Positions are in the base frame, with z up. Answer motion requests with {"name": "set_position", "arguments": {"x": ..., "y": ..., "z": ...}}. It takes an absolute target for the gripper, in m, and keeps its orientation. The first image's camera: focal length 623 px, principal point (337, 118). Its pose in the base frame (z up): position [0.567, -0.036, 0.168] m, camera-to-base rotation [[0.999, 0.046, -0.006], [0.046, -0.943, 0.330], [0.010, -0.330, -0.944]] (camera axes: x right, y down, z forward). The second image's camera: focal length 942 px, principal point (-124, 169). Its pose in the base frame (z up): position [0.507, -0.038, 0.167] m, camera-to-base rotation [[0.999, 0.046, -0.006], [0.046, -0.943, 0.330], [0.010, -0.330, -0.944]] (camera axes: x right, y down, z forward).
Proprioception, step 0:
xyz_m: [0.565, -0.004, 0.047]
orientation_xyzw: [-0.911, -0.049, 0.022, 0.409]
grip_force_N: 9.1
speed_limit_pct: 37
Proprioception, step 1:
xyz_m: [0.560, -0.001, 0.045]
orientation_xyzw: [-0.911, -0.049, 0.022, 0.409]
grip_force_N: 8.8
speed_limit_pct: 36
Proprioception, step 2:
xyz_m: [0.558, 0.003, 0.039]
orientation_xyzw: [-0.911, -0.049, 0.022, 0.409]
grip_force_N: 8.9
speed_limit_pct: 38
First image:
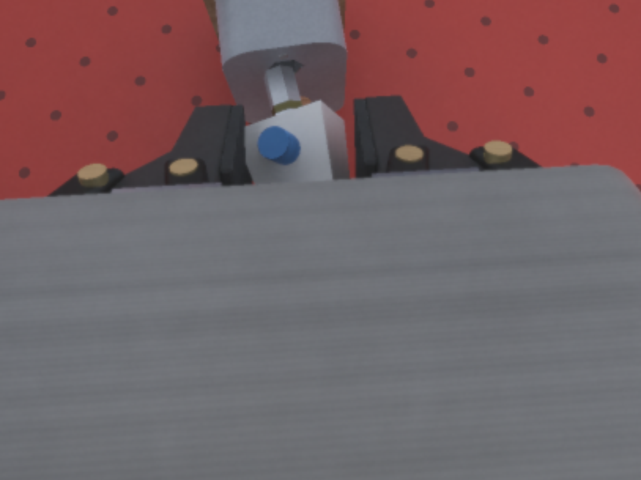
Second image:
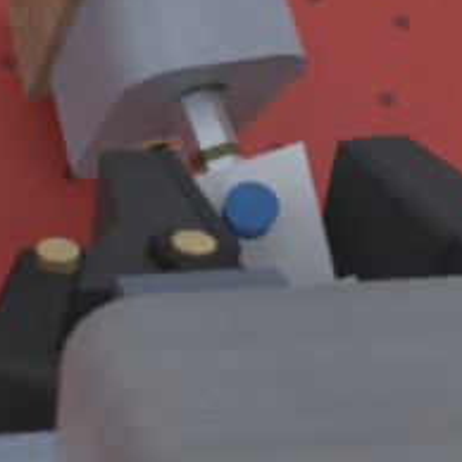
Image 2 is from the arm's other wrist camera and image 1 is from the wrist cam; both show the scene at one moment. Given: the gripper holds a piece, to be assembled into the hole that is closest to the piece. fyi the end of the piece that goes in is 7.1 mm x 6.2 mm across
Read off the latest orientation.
[-0.911, -0.049, 0.022, 0.409]
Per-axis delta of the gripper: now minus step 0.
[-0.007, 0.007, -0.008]
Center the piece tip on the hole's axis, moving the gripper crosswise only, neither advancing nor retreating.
{"name": "set_position", "arguments": {"x": 0.560, "y": 0.003, "z": 0.039}}
